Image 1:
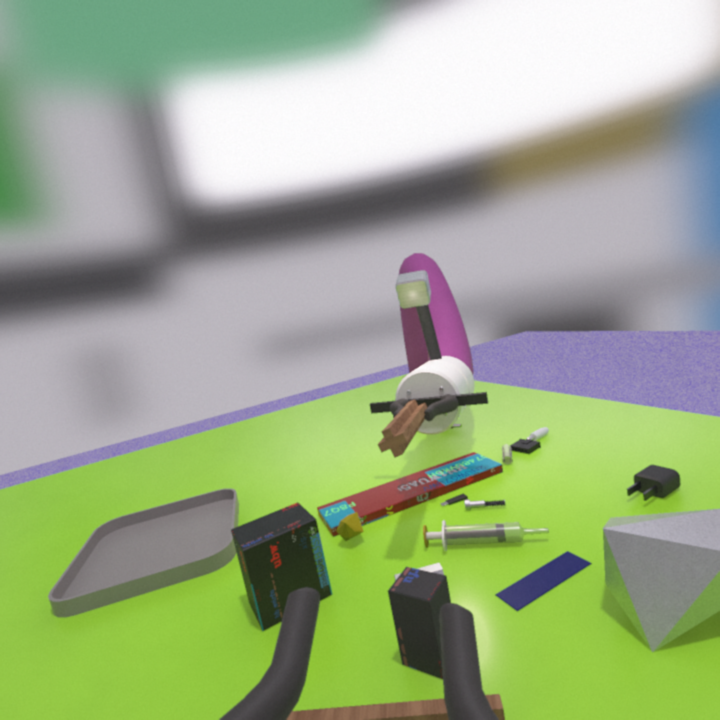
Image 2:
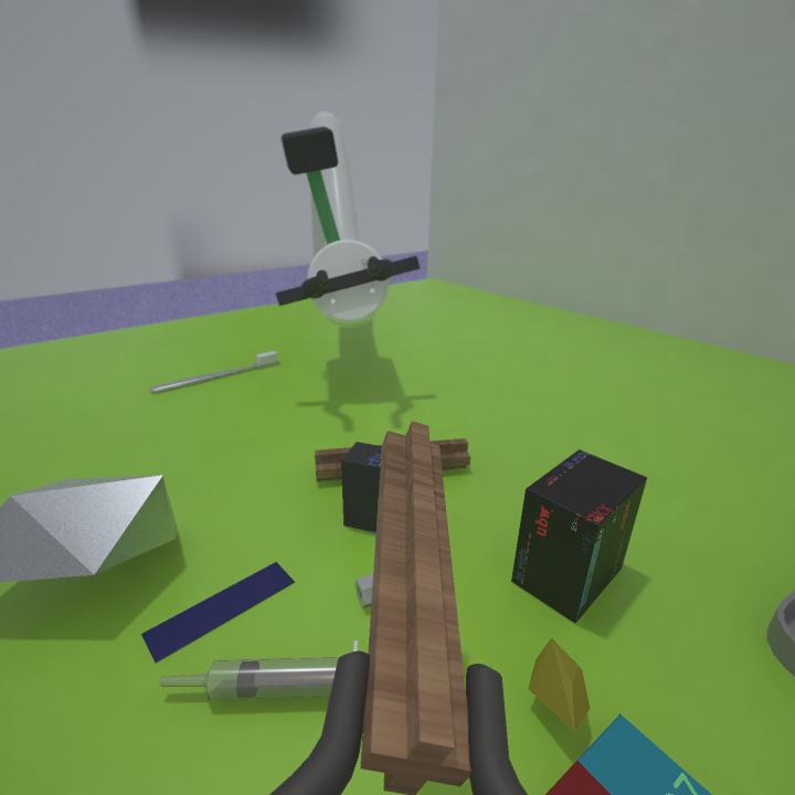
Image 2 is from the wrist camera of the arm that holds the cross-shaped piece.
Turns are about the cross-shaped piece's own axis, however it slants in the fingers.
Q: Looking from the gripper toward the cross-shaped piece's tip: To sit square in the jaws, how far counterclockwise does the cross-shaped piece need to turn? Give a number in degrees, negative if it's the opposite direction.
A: 18
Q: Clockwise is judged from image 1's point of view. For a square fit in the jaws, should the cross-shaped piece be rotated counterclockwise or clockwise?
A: clockwise
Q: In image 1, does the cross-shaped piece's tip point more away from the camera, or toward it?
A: toward
